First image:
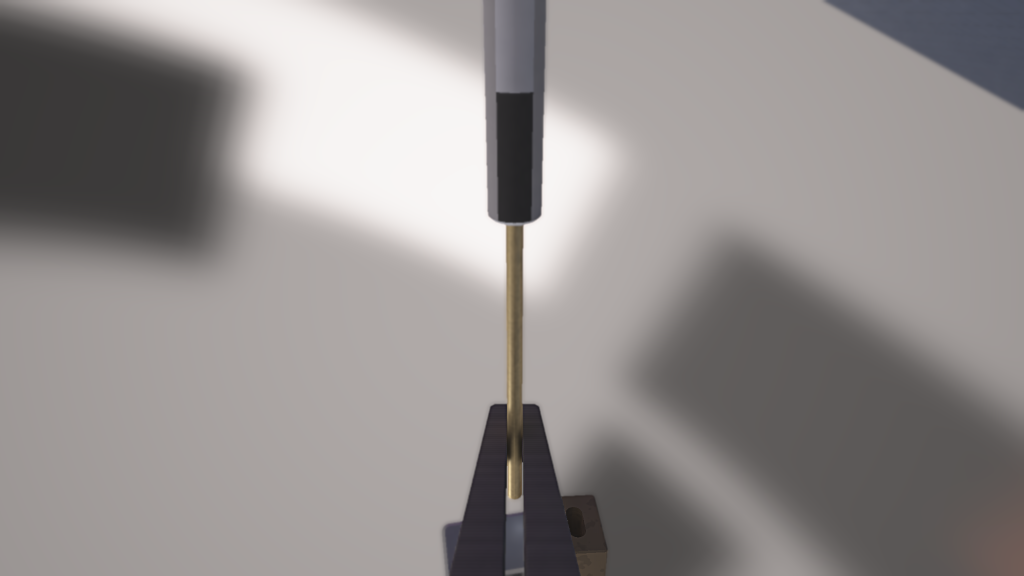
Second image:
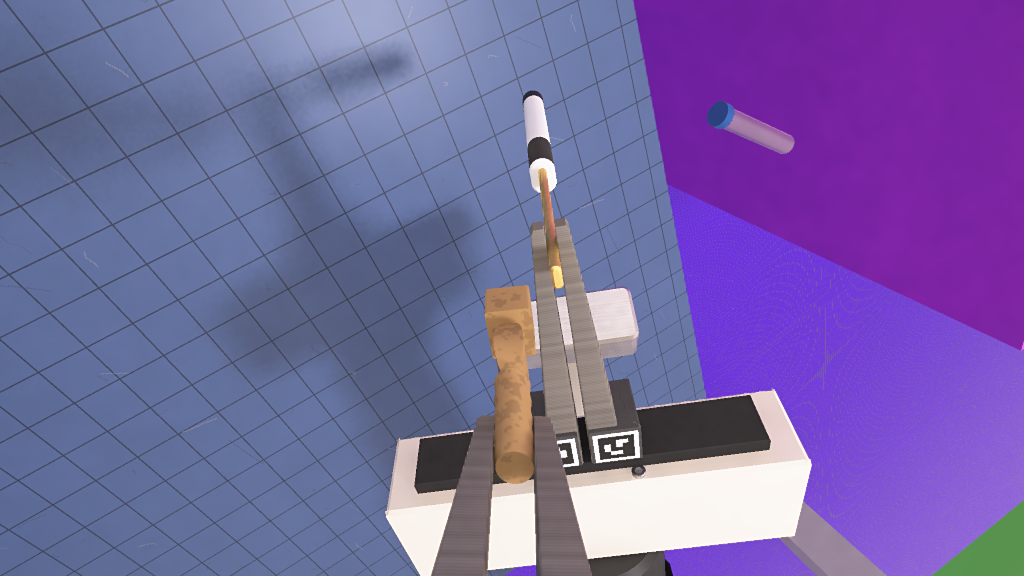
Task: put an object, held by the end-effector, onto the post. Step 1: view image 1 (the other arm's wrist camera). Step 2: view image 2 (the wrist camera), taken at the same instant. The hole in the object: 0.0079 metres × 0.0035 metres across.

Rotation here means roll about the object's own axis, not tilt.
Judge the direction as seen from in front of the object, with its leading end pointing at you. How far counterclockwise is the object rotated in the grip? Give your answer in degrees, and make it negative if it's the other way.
-7
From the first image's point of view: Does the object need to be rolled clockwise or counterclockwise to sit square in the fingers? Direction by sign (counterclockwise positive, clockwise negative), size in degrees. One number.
7
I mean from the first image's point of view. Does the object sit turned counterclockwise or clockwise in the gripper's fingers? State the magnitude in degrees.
Clockwise, 7 deg
